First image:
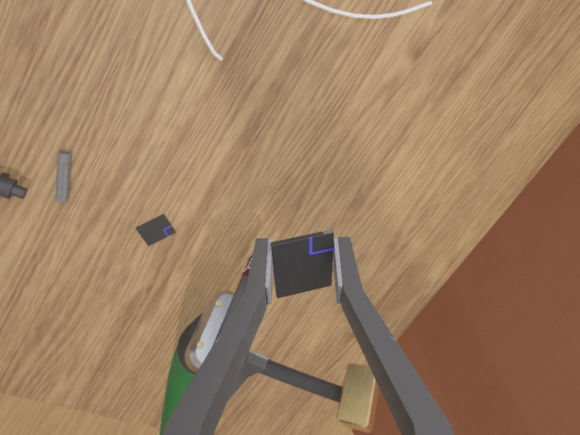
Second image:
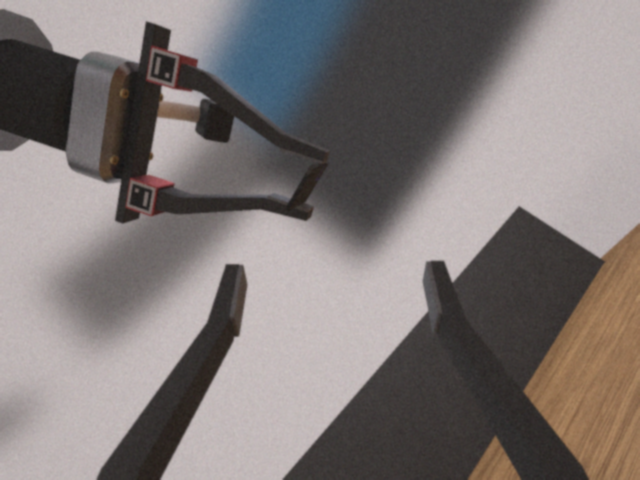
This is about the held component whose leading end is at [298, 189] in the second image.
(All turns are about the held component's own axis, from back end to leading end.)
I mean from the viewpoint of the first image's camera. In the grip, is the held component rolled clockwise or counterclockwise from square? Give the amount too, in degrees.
Counterclockwise, 15°
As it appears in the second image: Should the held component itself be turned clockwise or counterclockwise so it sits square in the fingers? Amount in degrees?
Counterclockwise, 15°
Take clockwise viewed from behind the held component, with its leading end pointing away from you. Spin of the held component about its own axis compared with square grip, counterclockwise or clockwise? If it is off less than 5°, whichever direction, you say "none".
Counterclockwise
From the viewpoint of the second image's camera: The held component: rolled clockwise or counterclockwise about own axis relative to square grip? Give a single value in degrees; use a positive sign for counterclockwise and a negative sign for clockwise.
-15
